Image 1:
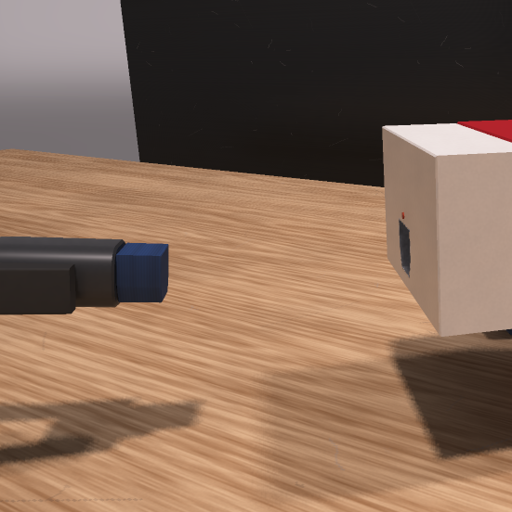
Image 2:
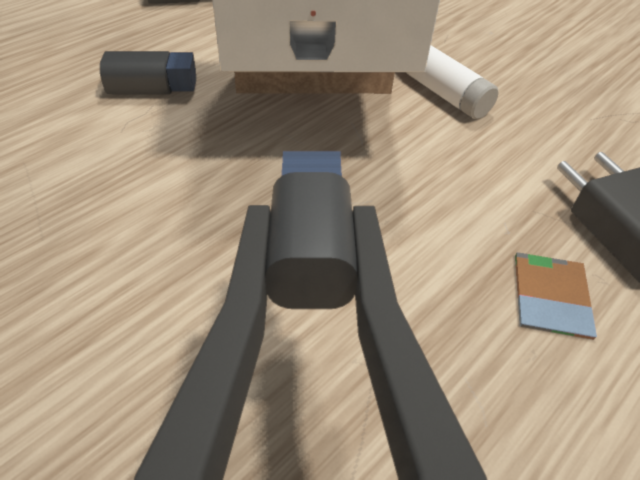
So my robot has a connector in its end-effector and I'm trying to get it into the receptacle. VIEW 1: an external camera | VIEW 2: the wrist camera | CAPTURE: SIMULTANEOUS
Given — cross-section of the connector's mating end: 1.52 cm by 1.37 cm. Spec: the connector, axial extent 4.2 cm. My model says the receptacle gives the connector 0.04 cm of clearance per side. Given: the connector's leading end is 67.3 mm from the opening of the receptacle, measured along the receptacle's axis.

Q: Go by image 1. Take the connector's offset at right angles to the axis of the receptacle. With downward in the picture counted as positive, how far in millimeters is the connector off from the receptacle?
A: +1.7 mm
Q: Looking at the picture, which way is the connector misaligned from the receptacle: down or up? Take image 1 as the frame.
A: Down
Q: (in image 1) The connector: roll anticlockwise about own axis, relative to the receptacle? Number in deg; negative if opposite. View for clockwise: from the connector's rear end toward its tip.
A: 1
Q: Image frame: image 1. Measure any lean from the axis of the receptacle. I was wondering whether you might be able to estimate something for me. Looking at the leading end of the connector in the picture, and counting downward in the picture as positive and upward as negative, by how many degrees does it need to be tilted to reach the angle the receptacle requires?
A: -6°
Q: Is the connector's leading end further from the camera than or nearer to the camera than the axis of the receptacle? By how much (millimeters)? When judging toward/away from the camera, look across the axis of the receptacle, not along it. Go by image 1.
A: 3.3 mm further
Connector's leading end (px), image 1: (165, 273)
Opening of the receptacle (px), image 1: (404, 248)
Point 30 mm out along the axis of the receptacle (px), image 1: (302, 256)
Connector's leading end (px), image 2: (311, 172)
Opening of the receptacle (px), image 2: (312, 41)
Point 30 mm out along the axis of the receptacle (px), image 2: (316, 88)
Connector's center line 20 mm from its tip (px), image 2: (311, 219)
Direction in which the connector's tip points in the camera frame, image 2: [0.00, -0.68, 0.73]
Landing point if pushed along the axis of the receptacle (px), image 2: (304, 47)
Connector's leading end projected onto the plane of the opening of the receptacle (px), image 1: (403, 254)
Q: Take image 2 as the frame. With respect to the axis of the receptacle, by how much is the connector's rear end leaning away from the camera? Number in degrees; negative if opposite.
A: -6
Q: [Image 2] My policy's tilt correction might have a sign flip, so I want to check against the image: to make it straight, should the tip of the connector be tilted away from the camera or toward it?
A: The tip should be tilted toward the camera.
